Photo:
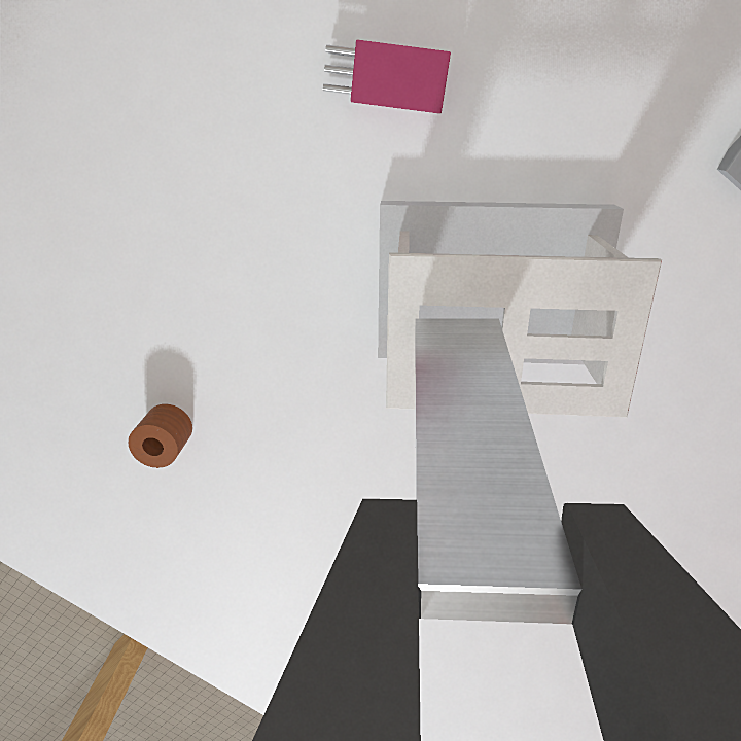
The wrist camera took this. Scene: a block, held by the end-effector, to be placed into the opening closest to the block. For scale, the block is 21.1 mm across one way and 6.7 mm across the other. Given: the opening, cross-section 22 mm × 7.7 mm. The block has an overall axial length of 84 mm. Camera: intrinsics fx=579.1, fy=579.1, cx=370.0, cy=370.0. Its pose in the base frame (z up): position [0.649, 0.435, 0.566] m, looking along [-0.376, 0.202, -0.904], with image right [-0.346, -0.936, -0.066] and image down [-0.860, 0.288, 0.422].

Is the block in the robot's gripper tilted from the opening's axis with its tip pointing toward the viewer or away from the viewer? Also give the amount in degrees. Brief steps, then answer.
If it were straight, the block would be seen about 21° from end-on
It's seen about 26° from end-on
Its back end leans 26 - 21 = 5° away from the viewer, so its tip points toward the viewer
Final answer: 5° toward
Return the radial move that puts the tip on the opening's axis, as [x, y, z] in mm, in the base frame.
[0.8, -1.8, 0.0]
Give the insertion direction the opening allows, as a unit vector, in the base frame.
[0.00, 0.00, -1.00]
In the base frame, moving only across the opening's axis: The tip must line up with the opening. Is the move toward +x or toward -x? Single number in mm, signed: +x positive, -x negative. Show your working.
Move to the right ≈ 1.7 mm, along [-0.10, -0.99, 0.00]
Move away from the viewer ≈ -1.0 mm, along [-0.99, 0.10, 0.00]
x: 1.7 × -0.1 + -1.0 × -0.99 = 0.8 mm
Final answer: +0.8
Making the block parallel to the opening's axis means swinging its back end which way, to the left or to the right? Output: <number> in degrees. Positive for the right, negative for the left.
+1
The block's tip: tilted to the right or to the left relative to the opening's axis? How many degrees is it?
1° right
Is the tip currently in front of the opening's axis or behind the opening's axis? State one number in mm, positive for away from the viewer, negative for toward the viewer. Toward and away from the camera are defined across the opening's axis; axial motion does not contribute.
+1.0
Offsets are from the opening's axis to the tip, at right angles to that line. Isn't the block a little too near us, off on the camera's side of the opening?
No
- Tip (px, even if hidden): (456, 329)
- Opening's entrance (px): (461, 320)
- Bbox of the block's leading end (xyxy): [416, 319, 496, 339]
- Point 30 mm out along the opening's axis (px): (471, 368)
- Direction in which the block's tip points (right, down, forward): [0.06, -0.50, 0.87]
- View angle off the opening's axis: 21°
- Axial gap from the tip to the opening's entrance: 3.1 mm
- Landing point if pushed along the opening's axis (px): (455, 325)
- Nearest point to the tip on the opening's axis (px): (461, 324)
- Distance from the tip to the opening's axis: 2.0 mm
